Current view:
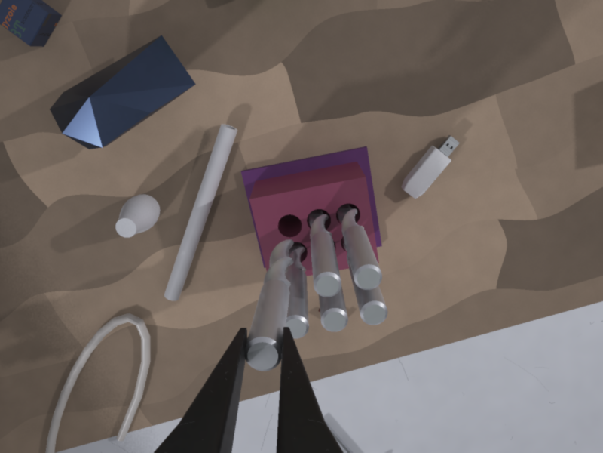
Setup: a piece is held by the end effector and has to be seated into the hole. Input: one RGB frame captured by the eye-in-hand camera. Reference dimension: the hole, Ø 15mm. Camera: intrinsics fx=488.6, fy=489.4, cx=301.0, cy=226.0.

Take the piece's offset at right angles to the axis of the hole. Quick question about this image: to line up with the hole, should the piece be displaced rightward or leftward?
It should be displaced rightward.
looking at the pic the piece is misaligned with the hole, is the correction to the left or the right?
to the right
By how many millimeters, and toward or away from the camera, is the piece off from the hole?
2.2 mm away from the camera.
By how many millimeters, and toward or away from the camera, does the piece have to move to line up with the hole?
2.2 mm toward the camera.
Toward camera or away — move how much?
2.2 mm toward the camera.
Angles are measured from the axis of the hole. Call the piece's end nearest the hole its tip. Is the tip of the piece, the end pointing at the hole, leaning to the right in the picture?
Yes
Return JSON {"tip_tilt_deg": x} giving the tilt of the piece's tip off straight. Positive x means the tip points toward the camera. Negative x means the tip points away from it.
{"tip_tilt_deg": -4}
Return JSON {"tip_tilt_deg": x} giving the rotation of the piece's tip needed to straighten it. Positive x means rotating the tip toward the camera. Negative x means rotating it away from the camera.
{"tip_tilt_deg": 4}
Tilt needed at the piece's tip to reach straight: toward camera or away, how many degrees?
Toward, 4°
